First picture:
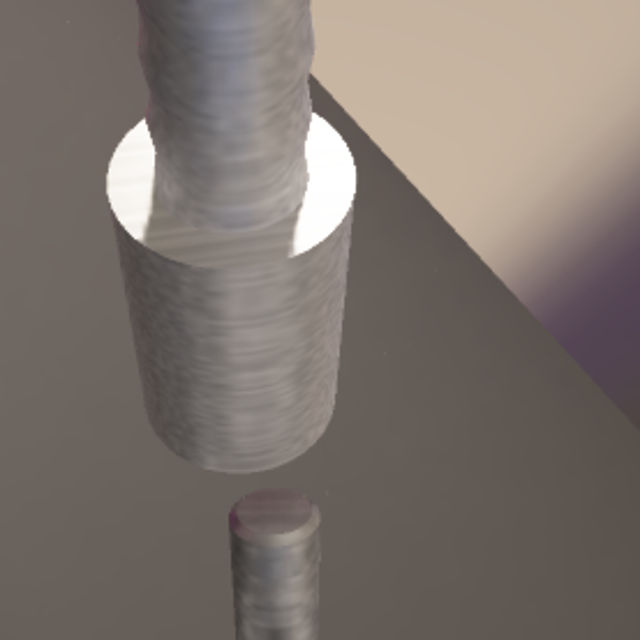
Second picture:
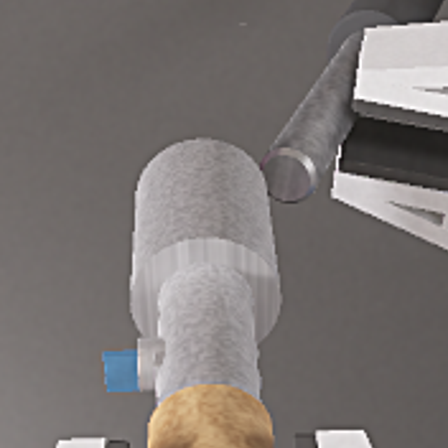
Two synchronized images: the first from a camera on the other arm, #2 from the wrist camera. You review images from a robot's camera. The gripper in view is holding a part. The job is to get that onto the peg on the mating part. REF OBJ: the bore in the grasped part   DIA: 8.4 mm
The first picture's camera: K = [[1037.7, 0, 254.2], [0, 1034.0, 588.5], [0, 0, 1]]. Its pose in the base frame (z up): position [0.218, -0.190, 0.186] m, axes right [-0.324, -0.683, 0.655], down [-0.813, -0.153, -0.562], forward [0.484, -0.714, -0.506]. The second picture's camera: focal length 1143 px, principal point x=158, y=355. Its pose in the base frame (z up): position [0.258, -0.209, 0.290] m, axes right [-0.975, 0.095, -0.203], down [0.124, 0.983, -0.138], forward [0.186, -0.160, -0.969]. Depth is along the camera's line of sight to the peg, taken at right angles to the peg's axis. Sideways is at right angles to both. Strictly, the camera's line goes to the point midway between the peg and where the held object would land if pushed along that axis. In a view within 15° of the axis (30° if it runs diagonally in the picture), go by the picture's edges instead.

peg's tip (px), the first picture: x=274, y=510
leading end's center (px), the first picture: x=239, y=395
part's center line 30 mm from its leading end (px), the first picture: x=228, y=102
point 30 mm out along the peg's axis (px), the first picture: x=266, y=158
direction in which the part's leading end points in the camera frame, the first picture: [0.01, 0.45, 0.89]
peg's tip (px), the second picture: x=286, y=178
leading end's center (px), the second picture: x=201, y=197
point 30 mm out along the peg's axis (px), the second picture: x=211, y=293
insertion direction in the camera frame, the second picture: [0.36, -0.54, 0.76]
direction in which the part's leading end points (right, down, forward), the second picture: [0.01, -0.60, 0.80]
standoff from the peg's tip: 6 mm
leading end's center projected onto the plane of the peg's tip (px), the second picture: x=216, y=178
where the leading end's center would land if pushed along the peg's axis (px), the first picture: x=242, y=448
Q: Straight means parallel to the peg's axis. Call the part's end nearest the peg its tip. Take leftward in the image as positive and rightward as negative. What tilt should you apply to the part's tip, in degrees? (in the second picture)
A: -18.3°
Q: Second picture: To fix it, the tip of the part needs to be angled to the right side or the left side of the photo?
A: It needs to be angled to the right side.
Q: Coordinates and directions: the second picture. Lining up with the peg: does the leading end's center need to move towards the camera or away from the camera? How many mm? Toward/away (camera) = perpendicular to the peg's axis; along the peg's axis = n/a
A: towards, 6 mm
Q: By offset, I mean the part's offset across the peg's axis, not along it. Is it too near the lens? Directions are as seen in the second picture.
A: No
